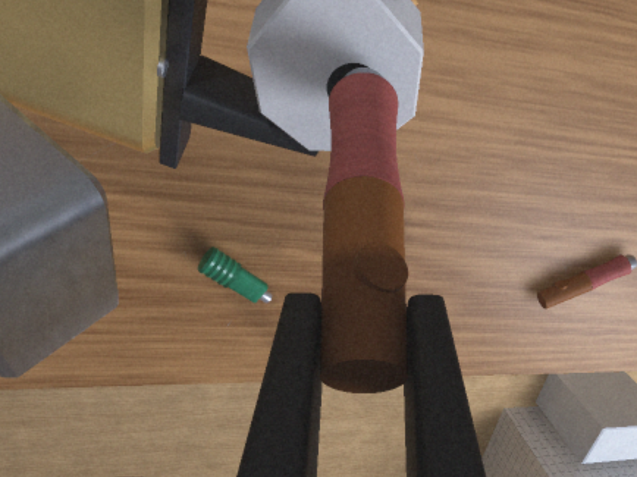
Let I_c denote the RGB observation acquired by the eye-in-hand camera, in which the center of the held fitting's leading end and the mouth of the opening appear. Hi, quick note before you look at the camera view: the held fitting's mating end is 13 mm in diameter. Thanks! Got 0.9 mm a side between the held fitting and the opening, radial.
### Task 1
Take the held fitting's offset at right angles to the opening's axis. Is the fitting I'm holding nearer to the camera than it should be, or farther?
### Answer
It's nearer than it should be.

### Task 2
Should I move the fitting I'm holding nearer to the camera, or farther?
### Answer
I should move it farther.

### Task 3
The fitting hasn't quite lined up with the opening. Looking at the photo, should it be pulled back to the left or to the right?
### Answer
It should be pulled back to the left.

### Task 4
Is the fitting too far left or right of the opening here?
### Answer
right
